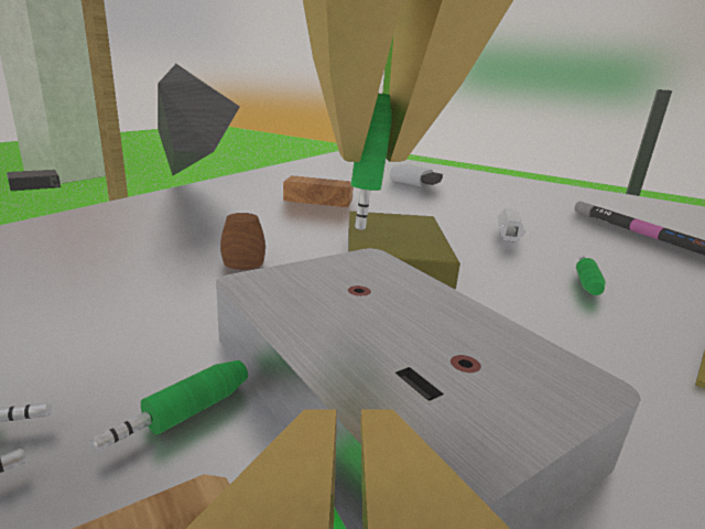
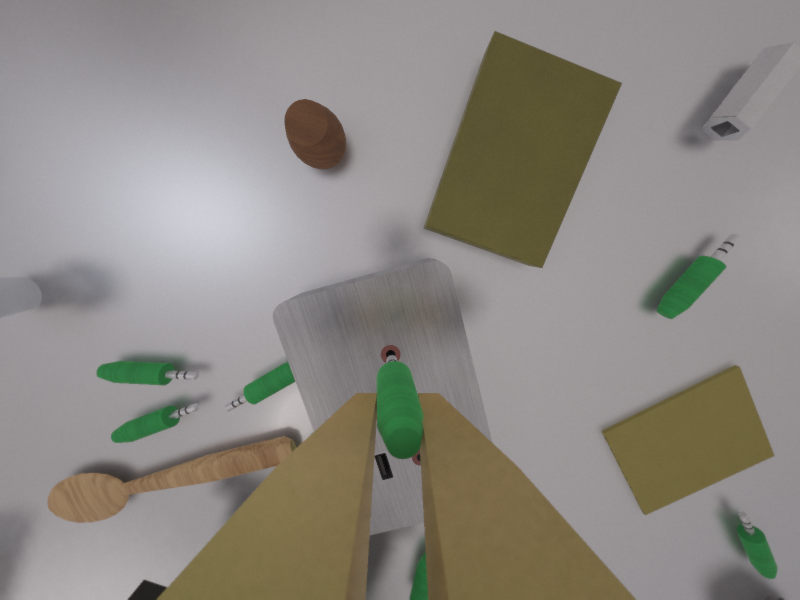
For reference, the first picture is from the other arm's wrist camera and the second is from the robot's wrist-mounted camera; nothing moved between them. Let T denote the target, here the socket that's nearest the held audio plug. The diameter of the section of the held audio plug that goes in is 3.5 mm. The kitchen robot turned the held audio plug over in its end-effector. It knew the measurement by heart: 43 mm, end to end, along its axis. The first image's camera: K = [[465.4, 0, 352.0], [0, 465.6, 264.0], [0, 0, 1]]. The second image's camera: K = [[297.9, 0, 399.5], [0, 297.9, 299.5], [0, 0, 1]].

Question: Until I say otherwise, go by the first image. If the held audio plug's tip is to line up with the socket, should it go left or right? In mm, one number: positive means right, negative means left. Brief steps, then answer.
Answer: Tip at (360, 228), socket at (359, 290)
Gap along the axis ≈ 20.0 mm
Pushed straight in, it lands at (355, 283)
Its miss has a component of 4.1 px left
Scale that way ≈ 2.92 px/mm
Offset = 4.1 / 2.92 = 1.4 mm
Answer: 1.4
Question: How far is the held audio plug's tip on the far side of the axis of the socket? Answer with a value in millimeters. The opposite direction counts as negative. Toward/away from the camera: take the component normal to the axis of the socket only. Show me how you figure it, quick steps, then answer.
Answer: The first image: tip at (360, 228), socket at (359, 290)
The second image: tip at (391, 359), socket at (390, 354)
Let g be the gap along the axis, d the offset away from the first image's camera, and s the offset to the right in the first image
s ≈ -1.4 mm
In the first image it looks 20.5 mm out along the axis: 0.9 g + 0.44 d = 20.5
In the second image it looks 1.6 mm out along the axis: 0.36 g - 0.89 d + 0.29 s = 1.6
Solving: g = 19.9 mm, d = 5.8 mm
Answer: 5.8
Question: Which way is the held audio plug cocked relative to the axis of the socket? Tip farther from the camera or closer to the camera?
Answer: closer
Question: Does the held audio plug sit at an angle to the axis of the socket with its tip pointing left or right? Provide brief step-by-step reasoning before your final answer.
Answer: Tip at (360, 228)
30 mm back along its center line: (373, 135)
If it were straight, that would be at (367, 135)
The difference has a component of 6.0 px right
At about 3.25 px/mm, that's 6.0 / 3.25 = 1.8 mm
Its tail end leans asin(1.8 / 30) = 3° that way, so its tip points left
Answer: left
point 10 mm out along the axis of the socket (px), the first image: (361, 263)
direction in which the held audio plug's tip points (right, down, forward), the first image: [-0.13, 0.93, 0.35]
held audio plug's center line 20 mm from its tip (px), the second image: (395, 387)
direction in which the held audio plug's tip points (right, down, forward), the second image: [-0.08, -0.17, 0.98]
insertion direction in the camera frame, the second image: [-0.01, -0.19, 0.98]
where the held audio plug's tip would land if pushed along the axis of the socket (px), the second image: (392, 340)
